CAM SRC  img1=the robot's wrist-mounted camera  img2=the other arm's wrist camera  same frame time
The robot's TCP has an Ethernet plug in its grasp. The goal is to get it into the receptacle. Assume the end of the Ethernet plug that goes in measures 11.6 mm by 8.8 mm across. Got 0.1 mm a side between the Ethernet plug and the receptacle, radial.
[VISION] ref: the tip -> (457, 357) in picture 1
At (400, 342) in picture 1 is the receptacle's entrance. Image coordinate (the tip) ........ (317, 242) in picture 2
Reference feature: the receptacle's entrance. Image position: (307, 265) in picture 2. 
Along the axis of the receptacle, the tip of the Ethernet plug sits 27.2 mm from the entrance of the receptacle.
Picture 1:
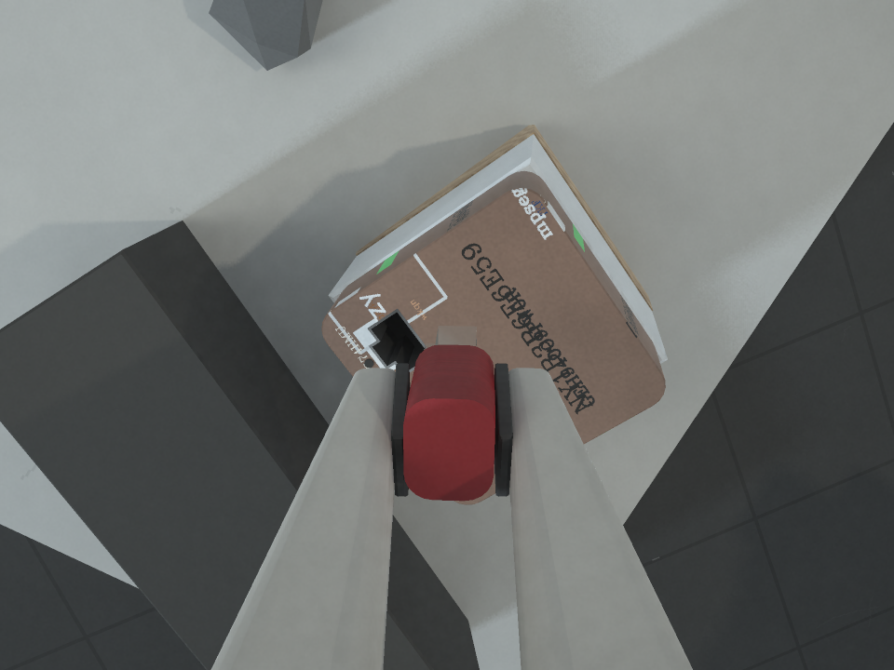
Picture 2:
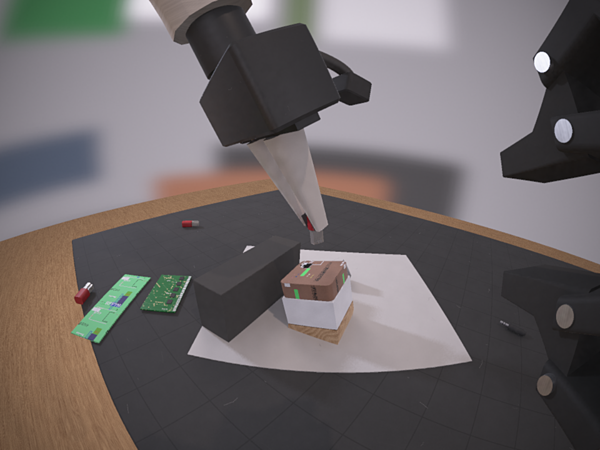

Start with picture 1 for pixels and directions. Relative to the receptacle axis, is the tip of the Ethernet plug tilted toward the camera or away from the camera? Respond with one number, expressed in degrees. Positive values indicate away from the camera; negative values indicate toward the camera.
4.1

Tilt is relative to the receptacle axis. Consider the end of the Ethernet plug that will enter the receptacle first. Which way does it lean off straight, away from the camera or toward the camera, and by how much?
Away from the camera, 4.1°

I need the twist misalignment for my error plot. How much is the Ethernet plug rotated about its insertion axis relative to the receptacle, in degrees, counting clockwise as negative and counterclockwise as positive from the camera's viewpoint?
-36.0°

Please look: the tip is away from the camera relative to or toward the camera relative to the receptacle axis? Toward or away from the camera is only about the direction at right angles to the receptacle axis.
Toward

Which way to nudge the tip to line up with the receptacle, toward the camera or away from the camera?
Away

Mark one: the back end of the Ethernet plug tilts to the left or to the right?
right

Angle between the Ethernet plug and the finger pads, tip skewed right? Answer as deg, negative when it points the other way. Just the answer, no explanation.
2.0

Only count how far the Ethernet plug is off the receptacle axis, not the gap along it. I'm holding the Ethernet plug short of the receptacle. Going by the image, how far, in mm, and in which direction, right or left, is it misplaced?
11.0 mm, right

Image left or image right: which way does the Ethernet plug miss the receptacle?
Image right
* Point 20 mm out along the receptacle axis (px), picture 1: (384, 382)
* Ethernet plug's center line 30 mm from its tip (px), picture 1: (450, 428)
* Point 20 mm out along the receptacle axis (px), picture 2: (304, 248)
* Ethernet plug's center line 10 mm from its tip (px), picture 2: (316, 233)
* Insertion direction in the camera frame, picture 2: [0.18, 0.96, 0.23]
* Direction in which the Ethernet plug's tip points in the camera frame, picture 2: [0.10, 0.96, 0.27]
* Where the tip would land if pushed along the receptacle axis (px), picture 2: (321, 266)
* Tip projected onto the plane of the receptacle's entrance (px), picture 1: (470, 305)

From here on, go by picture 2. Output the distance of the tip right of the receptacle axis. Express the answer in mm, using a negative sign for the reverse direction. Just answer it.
14.4

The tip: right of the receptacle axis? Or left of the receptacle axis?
Right
